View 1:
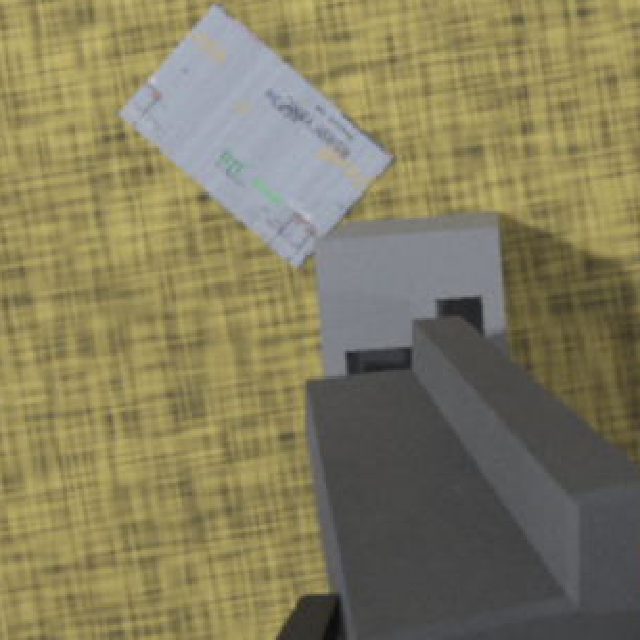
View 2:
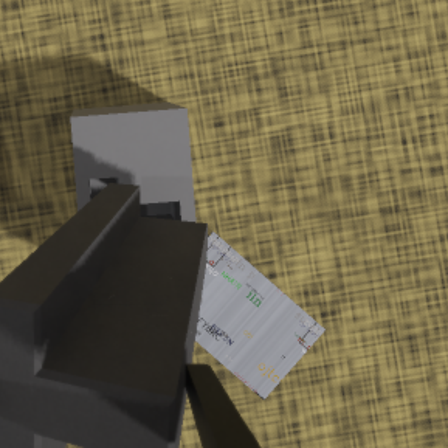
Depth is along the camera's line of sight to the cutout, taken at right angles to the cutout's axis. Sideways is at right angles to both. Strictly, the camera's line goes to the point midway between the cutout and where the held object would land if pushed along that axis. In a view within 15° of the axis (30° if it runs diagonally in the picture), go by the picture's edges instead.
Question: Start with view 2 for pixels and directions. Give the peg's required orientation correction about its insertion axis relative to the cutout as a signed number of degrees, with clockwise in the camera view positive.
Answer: -4.4°
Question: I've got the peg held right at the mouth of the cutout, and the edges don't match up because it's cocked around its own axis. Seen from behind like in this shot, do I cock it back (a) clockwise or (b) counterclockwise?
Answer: b
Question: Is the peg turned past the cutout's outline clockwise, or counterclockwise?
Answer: clockwise
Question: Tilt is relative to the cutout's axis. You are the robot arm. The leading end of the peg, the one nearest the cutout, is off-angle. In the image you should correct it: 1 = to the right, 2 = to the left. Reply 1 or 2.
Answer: 2
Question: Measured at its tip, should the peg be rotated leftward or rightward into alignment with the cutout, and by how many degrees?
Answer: Leftward, 17.1°
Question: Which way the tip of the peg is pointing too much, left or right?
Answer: It points too much to the right.
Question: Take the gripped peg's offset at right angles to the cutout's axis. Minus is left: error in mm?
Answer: 6.4 mm
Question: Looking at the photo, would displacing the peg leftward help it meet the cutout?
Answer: Yes
